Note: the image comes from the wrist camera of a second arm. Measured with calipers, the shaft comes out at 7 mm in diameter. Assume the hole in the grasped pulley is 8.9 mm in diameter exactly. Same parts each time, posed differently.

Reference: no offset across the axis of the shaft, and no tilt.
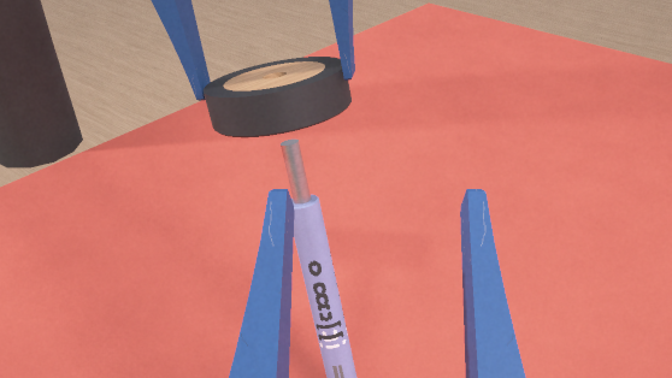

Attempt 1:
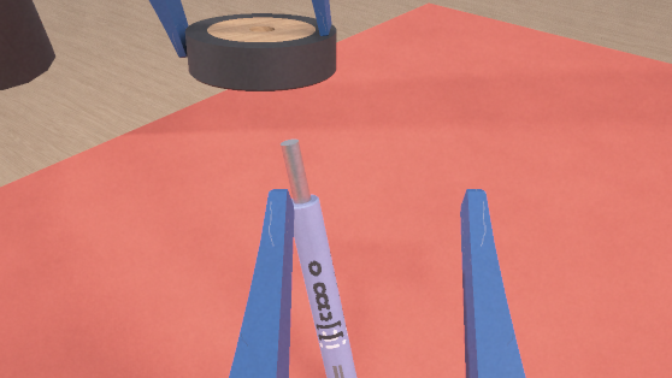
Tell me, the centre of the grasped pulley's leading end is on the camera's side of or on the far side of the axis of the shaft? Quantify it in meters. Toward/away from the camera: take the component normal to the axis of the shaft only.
Camera's side, 0.0020 m
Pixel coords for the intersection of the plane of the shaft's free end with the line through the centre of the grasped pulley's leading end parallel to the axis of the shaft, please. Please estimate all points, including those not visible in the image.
[281, 145]
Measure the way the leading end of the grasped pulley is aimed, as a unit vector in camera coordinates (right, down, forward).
[-0.03, 0.89, 0.45]

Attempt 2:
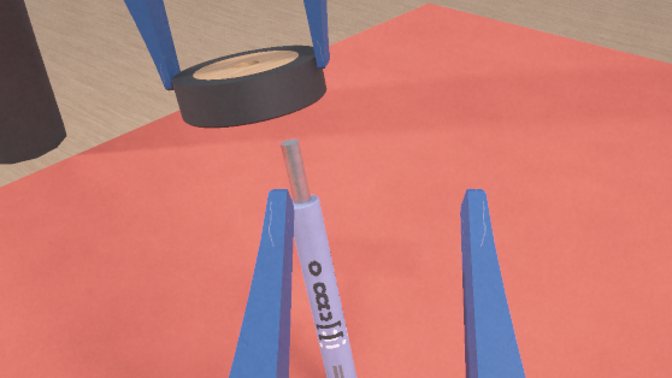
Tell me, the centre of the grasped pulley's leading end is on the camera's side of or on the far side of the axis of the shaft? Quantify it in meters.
Camera's side, 0.0057 m
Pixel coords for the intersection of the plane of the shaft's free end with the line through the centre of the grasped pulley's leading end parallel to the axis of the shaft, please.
[267, 152]
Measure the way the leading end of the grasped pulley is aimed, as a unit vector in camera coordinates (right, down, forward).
[0.16, 0.90, 0.40]

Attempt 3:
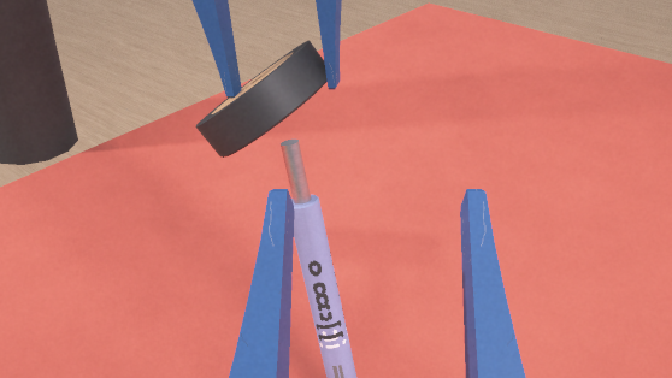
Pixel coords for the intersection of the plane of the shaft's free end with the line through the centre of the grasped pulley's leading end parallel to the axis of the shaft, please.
[283, 143]
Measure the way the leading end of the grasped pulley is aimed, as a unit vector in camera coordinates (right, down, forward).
[0.58, 0.76, 0.28]

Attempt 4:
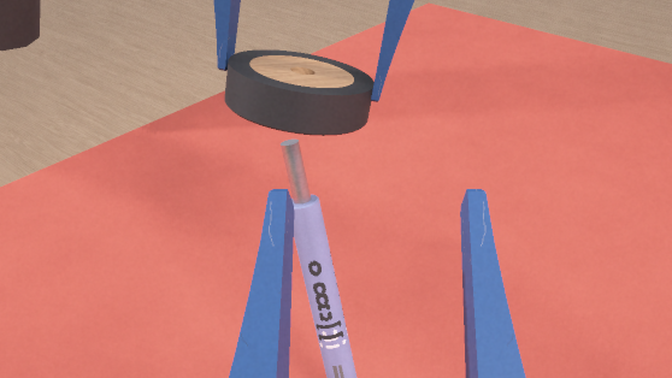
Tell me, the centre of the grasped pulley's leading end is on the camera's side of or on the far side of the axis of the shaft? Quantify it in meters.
Camera's side, 0.0053 m
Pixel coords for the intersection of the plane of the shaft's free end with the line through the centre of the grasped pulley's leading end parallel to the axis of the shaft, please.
[304, 143]
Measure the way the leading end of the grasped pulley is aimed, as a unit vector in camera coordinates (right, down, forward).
[-0.18, 0.89, 0.41]
